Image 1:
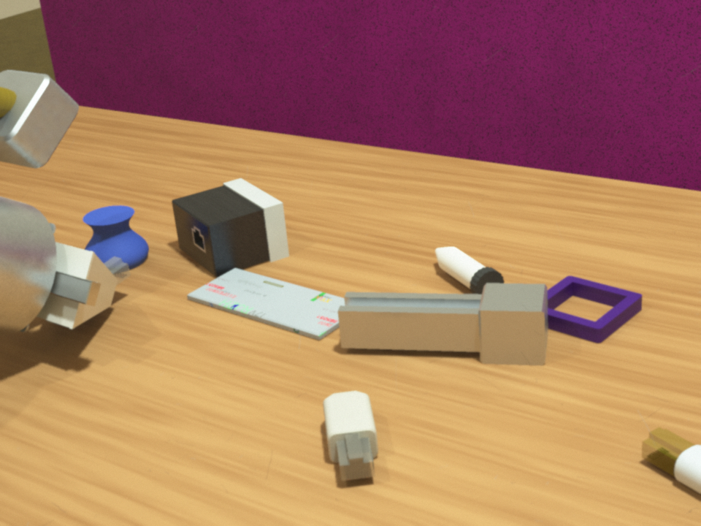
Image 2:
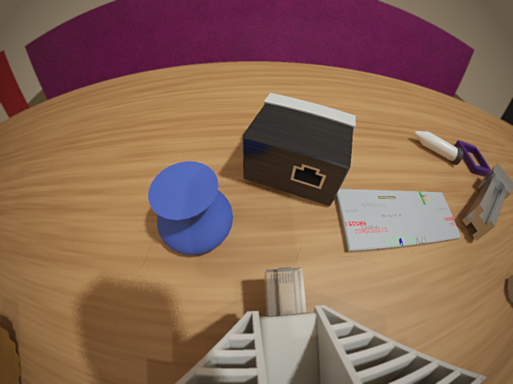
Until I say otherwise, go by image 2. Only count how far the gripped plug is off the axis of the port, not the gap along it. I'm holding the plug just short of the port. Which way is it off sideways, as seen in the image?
Right.
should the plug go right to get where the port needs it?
no
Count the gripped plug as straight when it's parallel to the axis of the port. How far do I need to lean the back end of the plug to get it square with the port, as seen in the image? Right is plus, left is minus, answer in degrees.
-23°
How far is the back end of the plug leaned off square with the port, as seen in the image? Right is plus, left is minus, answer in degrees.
23°
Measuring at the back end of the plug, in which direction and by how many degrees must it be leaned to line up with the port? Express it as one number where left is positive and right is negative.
+23°
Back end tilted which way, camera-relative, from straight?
Away from the camera.
